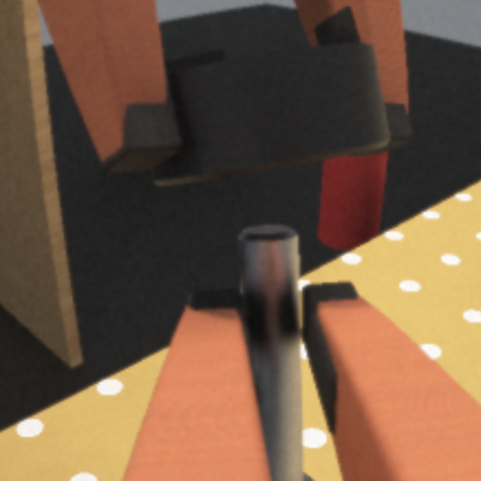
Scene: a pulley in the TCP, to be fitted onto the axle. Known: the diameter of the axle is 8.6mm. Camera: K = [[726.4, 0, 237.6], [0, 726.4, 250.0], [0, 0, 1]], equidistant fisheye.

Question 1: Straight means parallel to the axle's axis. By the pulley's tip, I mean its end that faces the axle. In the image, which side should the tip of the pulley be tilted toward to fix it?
Left

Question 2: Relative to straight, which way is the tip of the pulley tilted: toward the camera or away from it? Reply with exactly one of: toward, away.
toward

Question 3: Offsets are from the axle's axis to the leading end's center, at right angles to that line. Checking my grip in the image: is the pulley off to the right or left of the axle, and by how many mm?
Right, 1.1 mm

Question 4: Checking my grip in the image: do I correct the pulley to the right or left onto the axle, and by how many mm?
Left, 1.1 mm

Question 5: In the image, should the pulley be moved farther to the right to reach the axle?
No

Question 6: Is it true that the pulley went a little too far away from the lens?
Yes

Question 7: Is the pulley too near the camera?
No

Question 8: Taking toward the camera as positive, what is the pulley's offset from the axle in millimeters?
-4.0 mm
